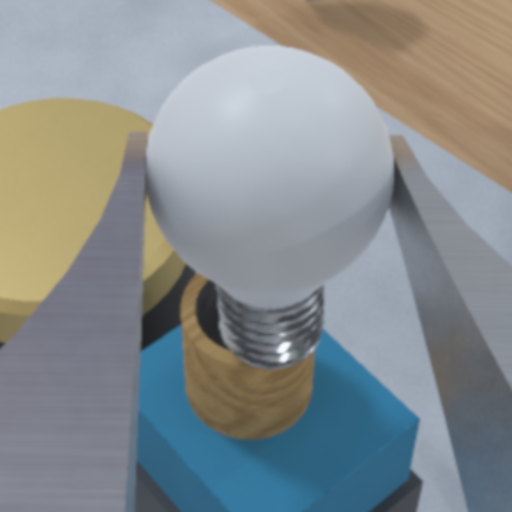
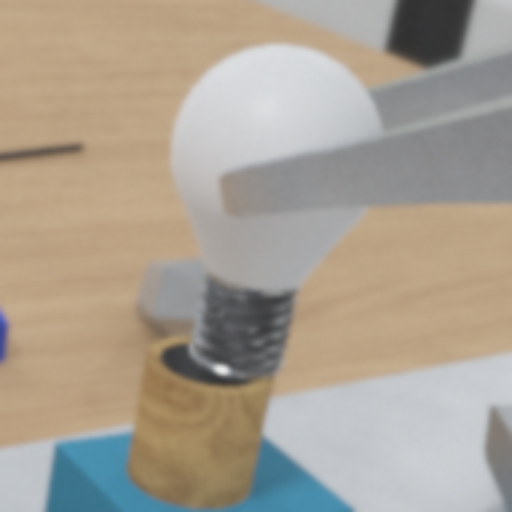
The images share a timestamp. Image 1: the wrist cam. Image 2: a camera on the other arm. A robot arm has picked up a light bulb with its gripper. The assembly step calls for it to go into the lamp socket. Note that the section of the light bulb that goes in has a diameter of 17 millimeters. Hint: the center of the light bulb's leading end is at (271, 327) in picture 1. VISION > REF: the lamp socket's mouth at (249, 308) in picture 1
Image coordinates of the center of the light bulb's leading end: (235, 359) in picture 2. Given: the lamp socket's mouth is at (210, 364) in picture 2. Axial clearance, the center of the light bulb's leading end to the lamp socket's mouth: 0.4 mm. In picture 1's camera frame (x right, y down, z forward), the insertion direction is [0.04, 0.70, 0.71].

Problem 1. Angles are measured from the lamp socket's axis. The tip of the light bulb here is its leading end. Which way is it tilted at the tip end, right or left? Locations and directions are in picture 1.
right
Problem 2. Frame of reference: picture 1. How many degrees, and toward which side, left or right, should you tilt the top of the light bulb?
2 degrees, right
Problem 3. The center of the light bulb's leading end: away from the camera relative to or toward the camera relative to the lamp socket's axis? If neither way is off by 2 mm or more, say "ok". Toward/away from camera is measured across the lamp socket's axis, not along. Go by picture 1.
Toward
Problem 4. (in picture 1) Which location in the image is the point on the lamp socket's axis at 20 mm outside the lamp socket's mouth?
(249, 230)
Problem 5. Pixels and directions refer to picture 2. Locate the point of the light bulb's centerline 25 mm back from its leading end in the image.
(262, 225)
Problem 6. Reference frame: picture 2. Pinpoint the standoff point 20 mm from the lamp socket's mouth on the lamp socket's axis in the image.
(231, 256)
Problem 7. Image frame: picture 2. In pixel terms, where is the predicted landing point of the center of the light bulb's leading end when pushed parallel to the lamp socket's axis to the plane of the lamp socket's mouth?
(235, 361)
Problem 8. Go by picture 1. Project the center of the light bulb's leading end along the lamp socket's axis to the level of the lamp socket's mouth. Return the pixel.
(271, 328)
